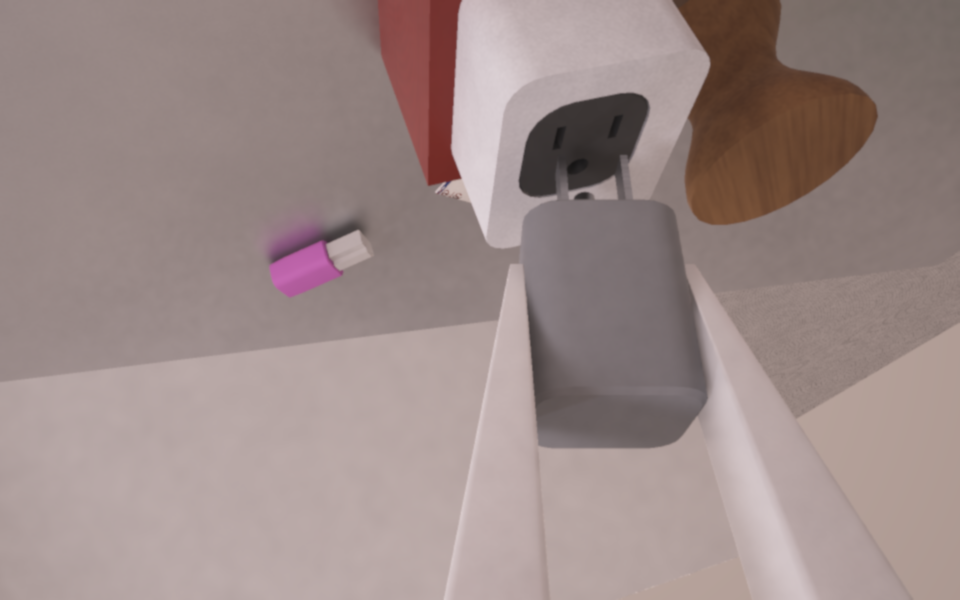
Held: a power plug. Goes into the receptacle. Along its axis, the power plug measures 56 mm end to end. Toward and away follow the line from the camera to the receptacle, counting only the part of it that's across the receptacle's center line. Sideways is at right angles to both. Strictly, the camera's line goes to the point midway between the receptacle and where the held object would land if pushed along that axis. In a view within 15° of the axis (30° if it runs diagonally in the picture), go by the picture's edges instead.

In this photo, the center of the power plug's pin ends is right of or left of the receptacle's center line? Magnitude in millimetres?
2.0 mm left
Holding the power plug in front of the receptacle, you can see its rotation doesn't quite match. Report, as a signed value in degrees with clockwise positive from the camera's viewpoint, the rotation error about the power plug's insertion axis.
-4 degrees
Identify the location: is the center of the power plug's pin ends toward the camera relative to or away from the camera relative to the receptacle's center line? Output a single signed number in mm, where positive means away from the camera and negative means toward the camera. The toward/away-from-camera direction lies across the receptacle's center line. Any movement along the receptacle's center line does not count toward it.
4.0
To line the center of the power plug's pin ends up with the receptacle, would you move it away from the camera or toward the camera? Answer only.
toward
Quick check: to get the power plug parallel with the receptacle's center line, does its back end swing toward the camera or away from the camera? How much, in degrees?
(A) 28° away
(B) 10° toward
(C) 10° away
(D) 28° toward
C
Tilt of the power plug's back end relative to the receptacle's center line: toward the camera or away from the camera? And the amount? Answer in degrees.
10° toward
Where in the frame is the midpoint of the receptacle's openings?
(582, 149)
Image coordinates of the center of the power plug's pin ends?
(587, 179)
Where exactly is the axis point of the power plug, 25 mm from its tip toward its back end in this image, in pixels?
(596, 277)
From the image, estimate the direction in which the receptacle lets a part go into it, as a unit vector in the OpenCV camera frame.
[-0.31, -0.84, 0.44]
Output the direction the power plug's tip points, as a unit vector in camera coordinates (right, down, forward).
[0.00, -0.86, 0.51]
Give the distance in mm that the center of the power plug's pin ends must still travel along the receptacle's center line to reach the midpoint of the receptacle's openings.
4.9 mm
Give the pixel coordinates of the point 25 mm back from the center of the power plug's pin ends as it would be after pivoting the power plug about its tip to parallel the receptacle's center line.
(634, 275)
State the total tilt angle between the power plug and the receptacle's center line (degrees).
18
